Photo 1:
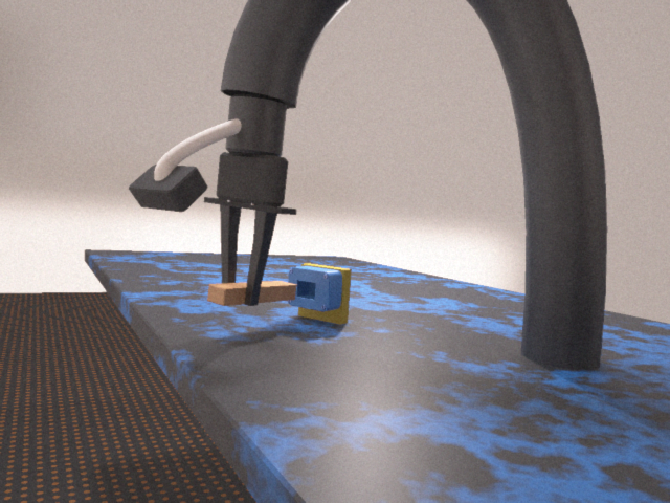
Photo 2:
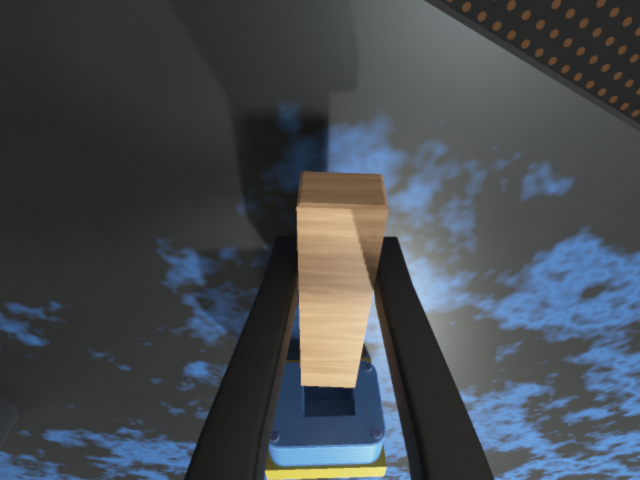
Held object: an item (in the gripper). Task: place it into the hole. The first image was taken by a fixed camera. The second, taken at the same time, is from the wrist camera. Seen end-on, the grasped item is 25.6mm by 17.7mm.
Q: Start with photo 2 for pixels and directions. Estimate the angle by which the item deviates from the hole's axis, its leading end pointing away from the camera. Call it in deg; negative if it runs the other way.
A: 1
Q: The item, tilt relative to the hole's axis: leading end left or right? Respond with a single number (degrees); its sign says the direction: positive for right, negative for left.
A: -2
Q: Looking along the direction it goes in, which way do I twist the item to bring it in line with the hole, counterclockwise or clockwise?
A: Twist it 3° counterclockwise.
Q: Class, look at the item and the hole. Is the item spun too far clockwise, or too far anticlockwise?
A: clockwise
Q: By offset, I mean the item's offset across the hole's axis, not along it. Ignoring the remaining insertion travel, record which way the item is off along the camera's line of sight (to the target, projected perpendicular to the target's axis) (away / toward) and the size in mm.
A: Toward, 2.4 mm
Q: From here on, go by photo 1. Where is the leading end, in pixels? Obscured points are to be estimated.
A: (288, 290)
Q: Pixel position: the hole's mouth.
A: (305, 289)
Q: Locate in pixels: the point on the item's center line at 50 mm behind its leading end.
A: (257, 292)
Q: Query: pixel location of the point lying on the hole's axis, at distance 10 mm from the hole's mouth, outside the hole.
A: (300, 290)
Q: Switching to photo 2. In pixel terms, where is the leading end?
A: (328, 370)
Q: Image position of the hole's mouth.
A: (328, 397)
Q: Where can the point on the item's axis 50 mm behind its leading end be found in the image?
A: (332, 309)
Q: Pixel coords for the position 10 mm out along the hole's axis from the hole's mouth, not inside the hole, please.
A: (328, 388)
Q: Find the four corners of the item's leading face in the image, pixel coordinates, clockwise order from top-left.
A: (305, 354), (351, 356), (352, 386), (303, 384)
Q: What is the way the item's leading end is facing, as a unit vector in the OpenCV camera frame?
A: [-0.02, 0.73, 0.69]
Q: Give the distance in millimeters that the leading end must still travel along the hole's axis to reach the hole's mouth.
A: 33.9 mm
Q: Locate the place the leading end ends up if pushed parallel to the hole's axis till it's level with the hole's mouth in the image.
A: (327, 401)
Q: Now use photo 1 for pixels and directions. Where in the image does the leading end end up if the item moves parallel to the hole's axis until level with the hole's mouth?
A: (306, 288)
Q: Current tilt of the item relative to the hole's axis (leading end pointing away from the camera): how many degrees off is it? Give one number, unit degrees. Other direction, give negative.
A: -1
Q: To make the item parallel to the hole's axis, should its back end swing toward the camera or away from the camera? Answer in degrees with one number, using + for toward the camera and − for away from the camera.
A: 1
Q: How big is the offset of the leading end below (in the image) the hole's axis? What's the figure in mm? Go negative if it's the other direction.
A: -2.2
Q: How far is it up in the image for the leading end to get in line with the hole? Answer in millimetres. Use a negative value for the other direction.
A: -2.2
